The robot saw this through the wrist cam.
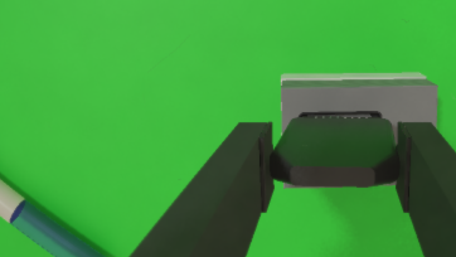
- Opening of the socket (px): (340, 121)
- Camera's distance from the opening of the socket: 15.4 cm
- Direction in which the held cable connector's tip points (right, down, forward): [0.06, -0.15, 0.99]
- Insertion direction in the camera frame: [-0.08, -0.13, 0.99]
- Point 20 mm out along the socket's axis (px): (347, 138)
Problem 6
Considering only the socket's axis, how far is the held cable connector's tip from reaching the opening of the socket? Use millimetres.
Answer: Unclear from nearly end-on: probably 0 to 9 mm. A side view would help.
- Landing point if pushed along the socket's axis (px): (340, 121)
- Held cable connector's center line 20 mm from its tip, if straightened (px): (348, 142)
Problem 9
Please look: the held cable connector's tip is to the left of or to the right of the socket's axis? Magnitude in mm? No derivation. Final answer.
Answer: Left, 0.1 mm
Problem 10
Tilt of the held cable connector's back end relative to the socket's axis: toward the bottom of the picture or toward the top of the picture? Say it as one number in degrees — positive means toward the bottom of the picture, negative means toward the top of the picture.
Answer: 1.0
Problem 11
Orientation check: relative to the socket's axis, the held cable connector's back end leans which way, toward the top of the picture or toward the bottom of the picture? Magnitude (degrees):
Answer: Down, 1.0°
